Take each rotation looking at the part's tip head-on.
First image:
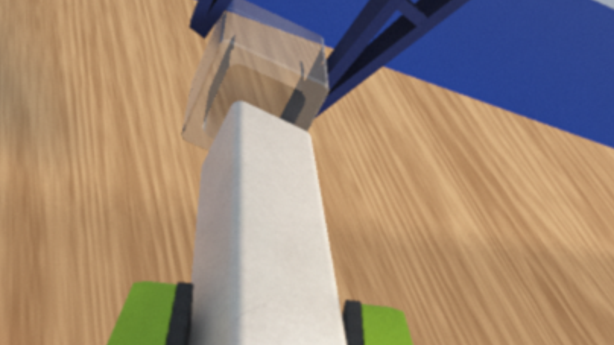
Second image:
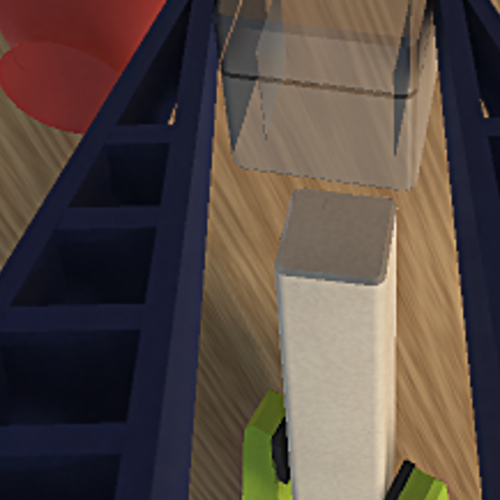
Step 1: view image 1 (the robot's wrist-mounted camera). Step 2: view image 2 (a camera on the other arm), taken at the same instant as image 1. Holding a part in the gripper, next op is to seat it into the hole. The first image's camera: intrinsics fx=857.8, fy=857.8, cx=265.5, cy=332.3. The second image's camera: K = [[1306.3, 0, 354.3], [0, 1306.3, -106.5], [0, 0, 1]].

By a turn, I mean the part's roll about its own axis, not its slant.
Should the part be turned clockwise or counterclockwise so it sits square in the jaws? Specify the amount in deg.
Clockwise, 21°
